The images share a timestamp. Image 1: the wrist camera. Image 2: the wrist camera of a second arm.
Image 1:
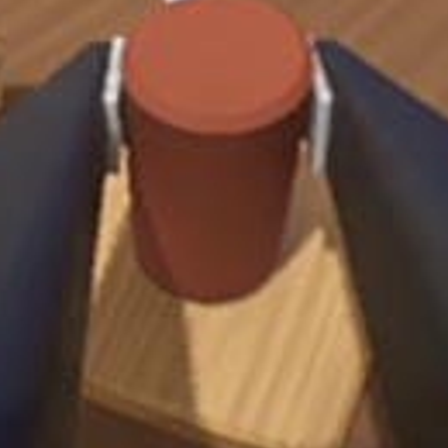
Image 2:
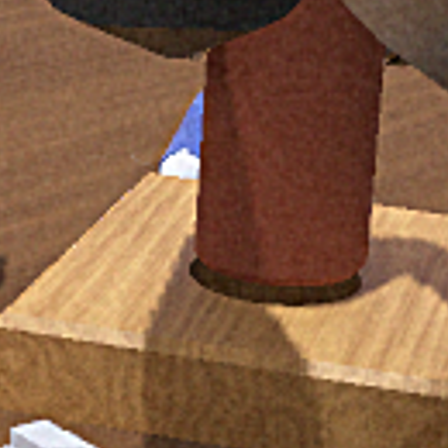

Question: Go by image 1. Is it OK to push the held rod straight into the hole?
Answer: Not yet. Tilt the held rod's back end 3° nearer to the camera, pivoting on its tip. Shift the held rod 1.7 mm further from the camera. Then push it straight in.
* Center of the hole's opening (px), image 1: (205, 237)
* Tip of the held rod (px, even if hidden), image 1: (207, 240)
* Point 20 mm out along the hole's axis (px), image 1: (209, 179)
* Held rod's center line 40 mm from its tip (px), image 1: (215, 91)
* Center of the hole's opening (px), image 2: (275, 274)
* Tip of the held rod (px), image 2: (279, 264)
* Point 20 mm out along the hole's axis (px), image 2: (286, 143)
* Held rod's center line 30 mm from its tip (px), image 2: (295, 61)
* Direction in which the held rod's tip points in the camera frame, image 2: [-0.08, 0.97, 0.23]
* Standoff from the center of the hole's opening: 2.3 mm
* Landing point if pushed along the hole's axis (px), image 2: (278, 279)
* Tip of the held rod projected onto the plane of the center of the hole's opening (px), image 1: (206, 246)
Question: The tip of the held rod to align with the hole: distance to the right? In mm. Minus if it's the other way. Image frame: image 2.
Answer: -0.5
